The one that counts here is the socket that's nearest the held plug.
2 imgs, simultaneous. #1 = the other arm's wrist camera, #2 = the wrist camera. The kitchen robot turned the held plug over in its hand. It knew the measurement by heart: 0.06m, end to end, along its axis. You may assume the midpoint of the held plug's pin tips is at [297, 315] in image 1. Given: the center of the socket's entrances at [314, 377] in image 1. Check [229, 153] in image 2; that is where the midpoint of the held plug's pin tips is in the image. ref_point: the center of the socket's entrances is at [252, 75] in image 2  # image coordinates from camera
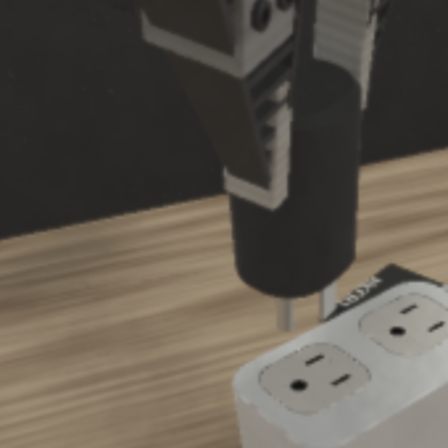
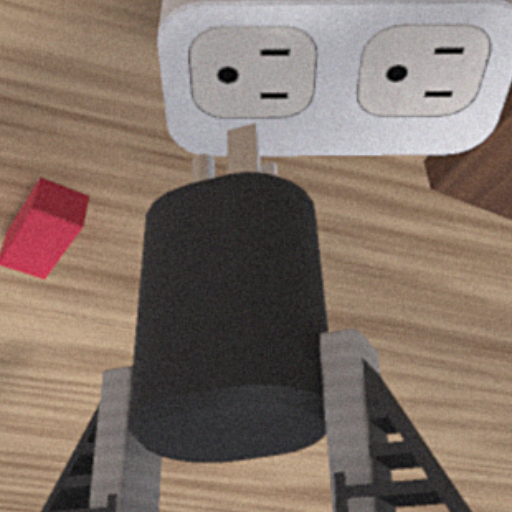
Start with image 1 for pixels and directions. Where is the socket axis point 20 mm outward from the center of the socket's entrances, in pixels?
[310, 321]

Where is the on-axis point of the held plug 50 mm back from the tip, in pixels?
[293, 133]

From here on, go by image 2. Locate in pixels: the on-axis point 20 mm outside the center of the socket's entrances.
[254, 132]

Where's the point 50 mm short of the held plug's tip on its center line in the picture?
[231, 374]

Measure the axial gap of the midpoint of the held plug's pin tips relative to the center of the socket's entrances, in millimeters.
24.9 mm

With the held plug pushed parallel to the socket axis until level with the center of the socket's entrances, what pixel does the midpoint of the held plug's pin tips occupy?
[230, 79]

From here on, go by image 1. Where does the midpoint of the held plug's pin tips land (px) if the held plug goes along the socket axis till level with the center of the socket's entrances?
[303, 387]

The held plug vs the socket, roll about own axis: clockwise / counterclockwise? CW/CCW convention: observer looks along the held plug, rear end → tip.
counterclockwise

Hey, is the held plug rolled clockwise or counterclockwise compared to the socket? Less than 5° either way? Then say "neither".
counterclockwise

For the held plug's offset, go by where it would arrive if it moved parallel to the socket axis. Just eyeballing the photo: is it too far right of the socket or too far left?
It's too far left.

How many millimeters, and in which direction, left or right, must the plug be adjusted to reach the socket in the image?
3.5 mm, right

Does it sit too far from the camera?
No.

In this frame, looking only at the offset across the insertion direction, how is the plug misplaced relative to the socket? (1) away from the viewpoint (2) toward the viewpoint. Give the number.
2

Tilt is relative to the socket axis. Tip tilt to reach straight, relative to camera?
2° toward the camera.

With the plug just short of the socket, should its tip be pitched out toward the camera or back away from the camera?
Out toward the camera

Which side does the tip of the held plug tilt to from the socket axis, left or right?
left

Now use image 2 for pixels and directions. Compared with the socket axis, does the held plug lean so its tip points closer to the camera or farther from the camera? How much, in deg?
closer, 4°

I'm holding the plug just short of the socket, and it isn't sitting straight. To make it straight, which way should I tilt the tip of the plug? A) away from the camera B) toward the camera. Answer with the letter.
A
